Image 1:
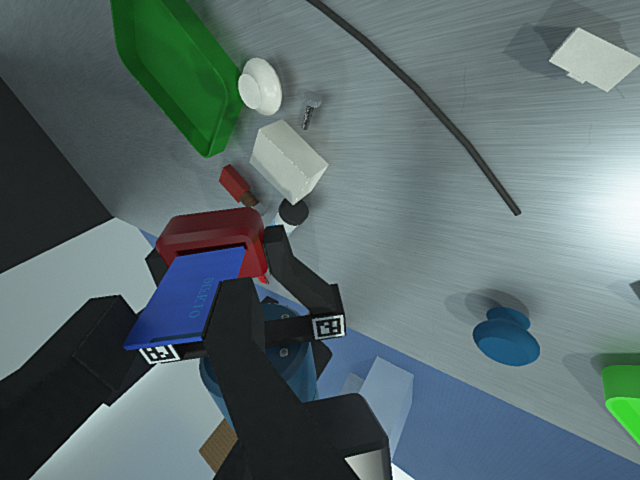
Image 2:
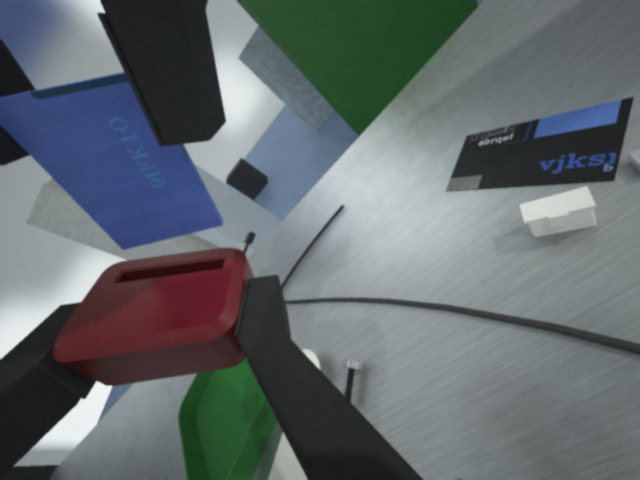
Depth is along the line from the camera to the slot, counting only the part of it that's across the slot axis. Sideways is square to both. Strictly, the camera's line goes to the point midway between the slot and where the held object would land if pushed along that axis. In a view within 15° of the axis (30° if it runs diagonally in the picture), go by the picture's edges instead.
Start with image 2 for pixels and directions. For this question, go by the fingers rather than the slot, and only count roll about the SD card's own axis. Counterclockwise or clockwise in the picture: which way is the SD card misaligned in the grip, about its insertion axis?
counterclockwise
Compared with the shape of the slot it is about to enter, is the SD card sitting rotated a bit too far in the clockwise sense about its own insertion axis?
No
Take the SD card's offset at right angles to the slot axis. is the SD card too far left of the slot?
no
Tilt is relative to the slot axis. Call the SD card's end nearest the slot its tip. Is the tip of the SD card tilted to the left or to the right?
The tip is tilted to the right.
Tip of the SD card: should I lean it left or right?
Left.
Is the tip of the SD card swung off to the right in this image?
Yes.
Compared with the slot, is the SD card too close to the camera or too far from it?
Too far
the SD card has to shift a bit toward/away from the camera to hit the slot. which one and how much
toward, 2.0 mm
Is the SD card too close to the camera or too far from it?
Too far
